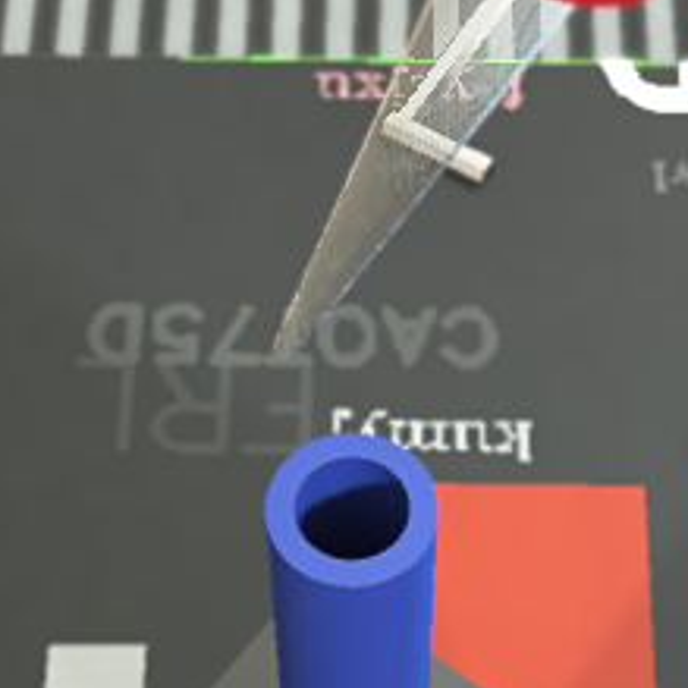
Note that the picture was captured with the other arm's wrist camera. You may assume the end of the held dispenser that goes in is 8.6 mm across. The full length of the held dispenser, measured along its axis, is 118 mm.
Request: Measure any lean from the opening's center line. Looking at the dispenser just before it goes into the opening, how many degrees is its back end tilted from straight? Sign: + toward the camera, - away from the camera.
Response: +2°

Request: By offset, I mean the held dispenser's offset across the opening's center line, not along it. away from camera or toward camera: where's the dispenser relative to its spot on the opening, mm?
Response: away from camera, 4 mm

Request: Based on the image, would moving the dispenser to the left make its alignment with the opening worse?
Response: Yes

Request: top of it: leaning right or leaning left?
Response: right

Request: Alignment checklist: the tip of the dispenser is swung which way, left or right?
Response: left

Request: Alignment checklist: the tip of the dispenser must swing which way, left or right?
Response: right
